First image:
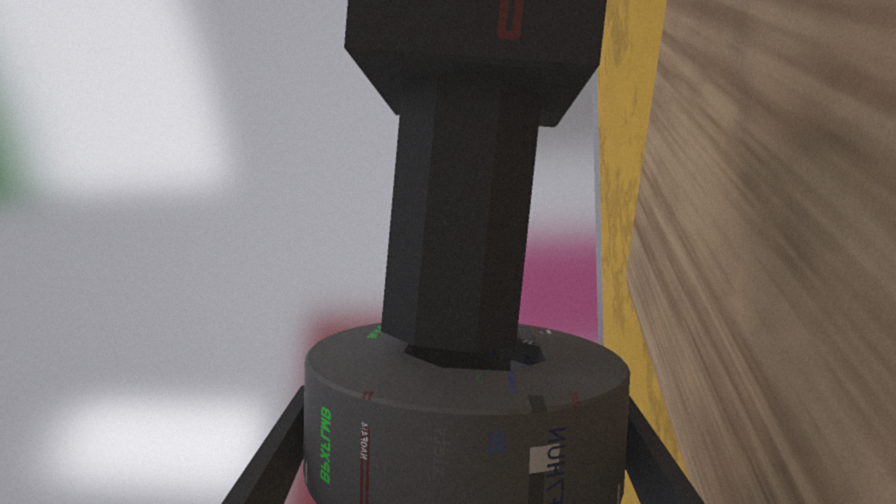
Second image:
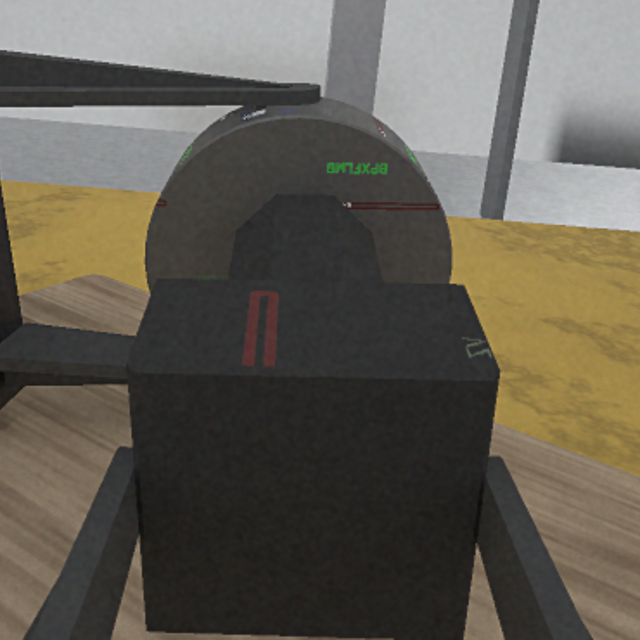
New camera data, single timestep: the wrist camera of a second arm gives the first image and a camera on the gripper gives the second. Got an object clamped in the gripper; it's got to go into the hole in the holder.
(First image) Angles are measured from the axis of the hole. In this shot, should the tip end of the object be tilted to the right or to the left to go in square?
It should be tilted to the right.

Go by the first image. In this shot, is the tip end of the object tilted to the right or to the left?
It's tilted to the left.

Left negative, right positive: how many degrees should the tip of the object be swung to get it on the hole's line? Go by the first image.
3.6°

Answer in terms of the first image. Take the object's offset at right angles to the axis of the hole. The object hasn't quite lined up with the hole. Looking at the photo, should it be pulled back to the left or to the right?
It should be pulled back to the right.

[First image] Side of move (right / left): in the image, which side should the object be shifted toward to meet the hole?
Right
